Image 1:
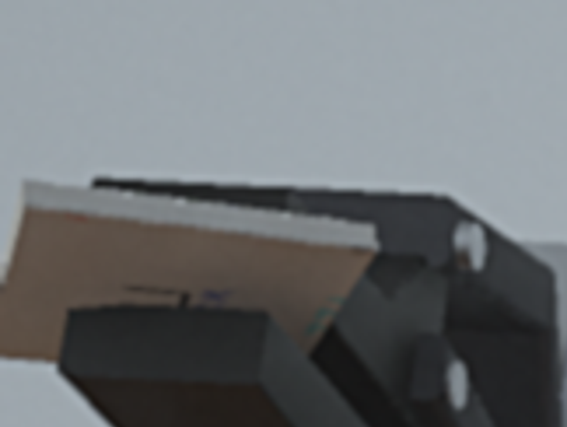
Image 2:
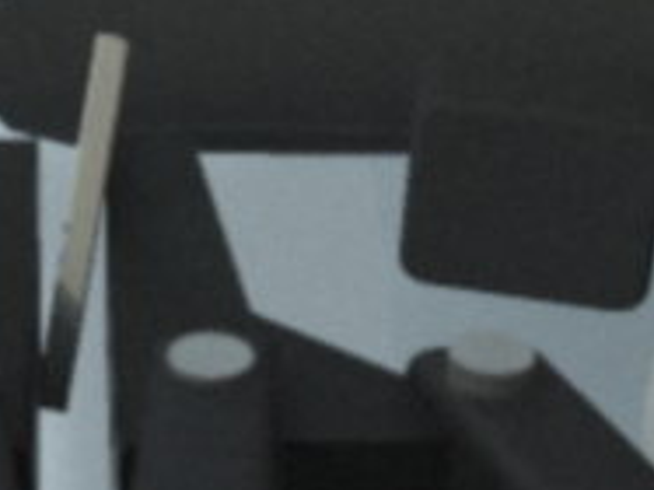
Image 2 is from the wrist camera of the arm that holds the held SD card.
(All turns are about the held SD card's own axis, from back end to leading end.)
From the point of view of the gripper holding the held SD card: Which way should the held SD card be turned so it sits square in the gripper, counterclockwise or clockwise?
counterclockwise

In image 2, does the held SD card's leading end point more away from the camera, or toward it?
away

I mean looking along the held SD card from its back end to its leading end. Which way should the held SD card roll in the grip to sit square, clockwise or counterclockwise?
counterclockwise

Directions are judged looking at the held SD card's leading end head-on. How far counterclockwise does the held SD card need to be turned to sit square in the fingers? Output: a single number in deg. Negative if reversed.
-10

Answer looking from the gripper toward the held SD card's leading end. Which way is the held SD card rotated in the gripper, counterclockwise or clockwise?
clockwise
